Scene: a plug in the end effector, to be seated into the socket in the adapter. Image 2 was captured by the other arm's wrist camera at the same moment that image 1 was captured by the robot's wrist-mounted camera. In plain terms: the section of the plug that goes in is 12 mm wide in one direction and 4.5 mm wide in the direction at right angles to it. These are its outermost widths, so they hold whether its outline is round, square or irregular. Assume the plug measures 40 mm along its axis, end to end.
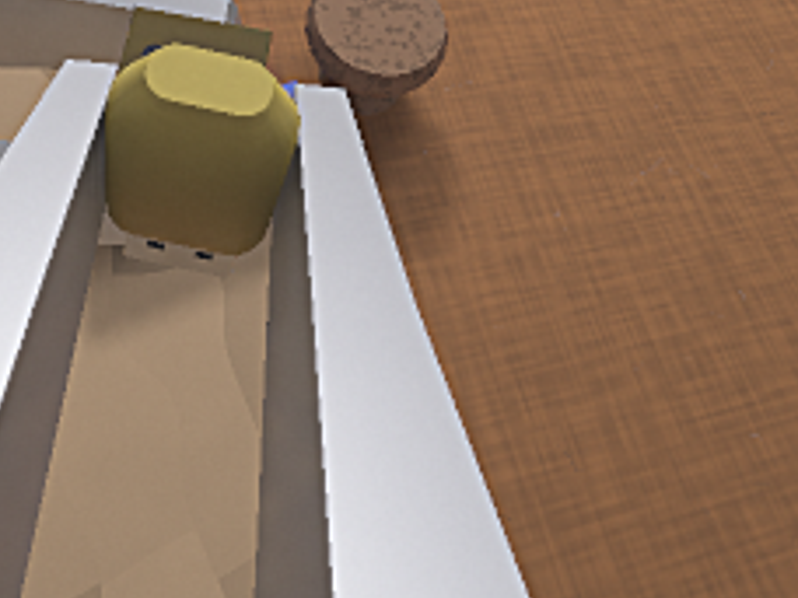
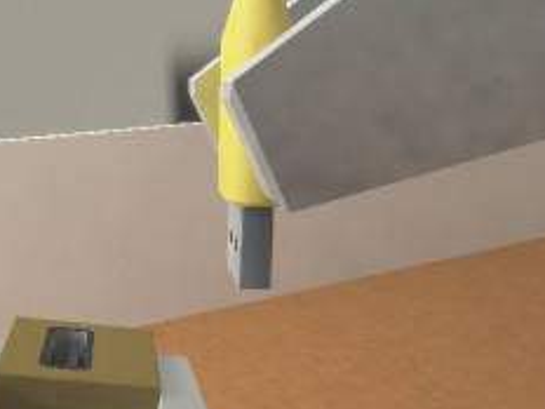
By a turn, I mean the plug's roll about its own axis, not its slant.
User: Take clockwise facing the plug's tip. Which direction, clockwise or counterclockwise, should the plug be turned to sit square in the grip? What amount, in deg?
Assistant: clockwise, 7°
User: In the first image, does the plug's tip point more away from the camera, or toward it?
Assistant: away
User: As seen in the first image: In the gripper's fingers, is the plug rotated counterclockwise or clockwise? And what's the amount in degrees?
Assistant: clockwise, 7°
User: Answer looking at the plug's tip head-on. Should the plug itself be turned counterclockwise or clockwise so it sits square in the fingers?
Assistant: clockwise
